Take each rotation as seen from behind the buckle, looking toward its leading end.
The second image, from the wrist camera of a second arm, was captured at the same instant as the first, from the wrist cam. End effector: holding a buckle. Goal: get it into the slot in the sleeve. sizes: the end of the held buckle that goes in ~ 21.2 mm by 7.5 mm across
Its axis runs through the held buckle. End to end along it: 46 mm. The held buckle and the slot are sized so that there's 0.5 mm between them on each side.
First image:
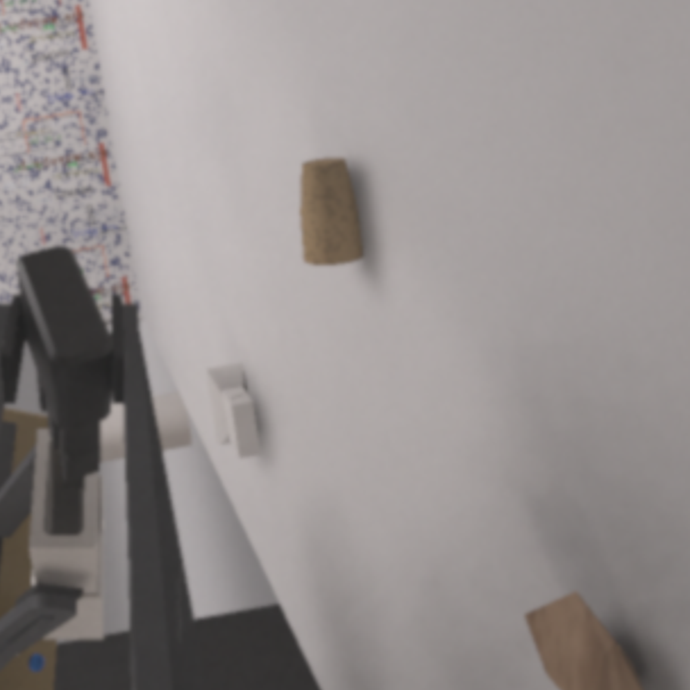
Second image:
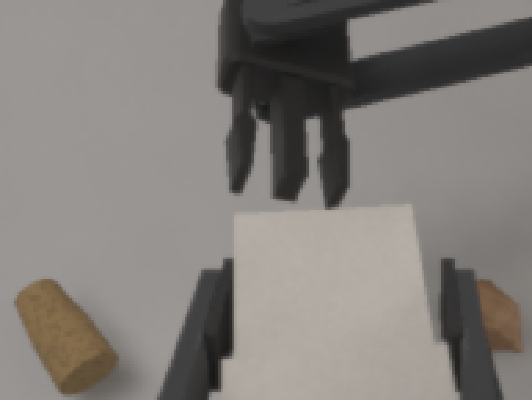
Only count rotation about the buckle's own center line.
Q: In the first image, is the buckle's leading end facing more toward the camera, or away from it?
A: Away

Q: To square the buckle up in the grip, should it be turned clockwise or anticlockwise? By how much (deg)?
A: 19.8 degrees clockwise

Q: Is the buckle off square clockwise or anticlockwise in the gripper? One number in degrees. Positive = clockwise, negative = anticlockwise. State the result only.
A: -19.8
